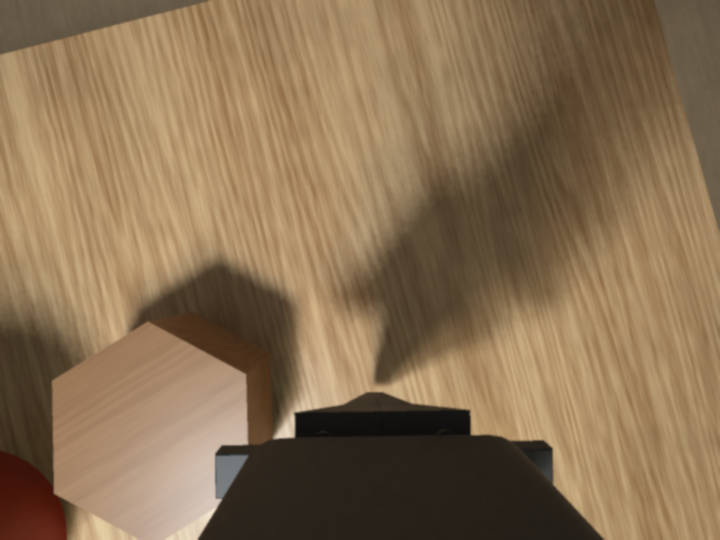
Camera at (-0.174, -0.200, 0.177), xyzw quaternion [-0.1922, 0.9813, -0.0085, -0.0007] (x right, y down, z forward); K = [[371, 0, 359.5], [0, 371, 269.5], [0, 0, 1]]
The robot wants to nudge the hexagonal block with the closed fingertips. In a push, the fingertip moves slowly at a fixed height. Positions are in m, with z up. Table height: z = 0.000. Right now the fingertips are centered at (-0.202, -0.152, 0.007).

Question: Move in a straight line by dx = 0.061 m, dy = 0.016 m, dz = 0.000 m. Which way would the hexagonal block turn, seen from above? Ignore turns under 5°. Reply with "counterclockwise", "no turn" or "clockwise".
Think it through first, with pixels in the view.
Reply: The push goes from (374, 396) to (237, 379).
In the view, it goes mostly left.
The center of mass is at (175, 414). Projected to the push's height, it's at (188, 404).
The push's line passes above the center of mass.
Pushing left, above the center of mass, turns it counterclockwise.
Answer: counterclockwise

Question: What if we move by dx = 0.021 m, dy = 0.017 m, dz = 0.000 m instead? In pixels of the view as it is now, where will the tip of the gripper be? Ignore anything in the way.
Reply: (316, 413)
